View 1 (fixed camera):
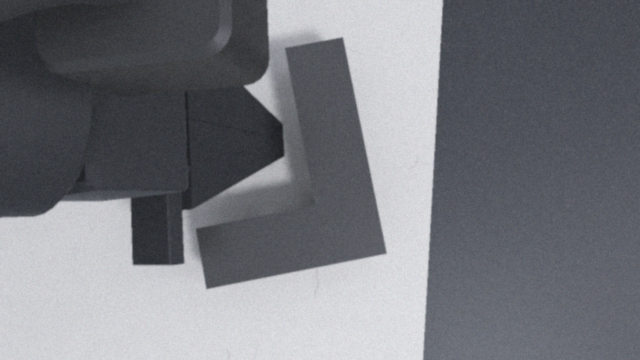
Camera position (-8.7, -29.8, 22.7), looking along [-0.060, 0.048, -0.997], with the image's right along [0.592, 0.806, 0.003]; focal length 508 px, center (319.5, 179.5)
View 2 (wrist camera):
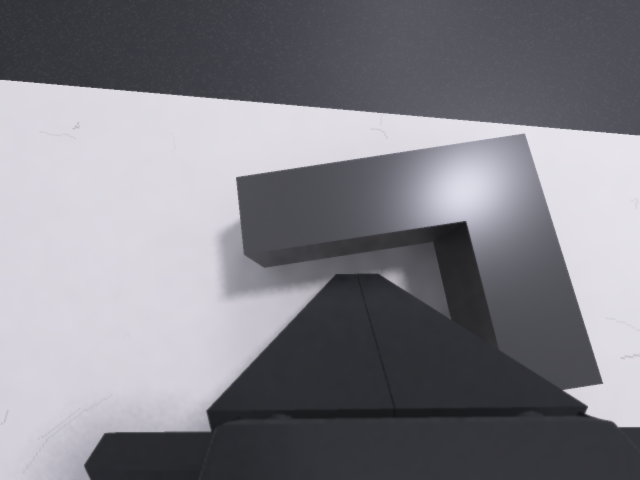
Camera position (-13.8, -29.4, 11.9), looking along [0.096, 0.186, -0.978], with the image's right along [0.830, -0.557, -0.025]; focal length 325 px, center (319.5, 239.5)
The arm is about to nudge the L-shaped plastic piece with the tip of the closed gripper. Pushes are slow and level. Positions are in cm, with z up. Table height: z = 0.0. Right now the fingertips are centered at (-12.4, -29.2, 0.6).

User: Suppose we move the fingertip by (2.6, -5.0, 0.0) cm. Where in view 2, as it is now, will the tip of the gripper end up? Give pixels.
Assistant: (511, 362)

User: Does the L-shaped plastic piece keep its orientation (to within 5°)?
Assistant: No

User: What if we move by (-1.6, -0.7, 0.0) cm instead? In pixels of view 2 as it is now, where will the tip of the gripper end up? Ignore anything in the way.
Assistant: (329, 322)

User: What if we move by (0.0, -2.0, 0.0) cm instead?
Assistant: (391, 330)

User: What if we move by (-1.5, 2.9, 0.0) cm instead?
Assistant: (276, 236)

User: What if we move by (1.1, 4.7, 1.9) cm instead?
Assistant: (303, 134)
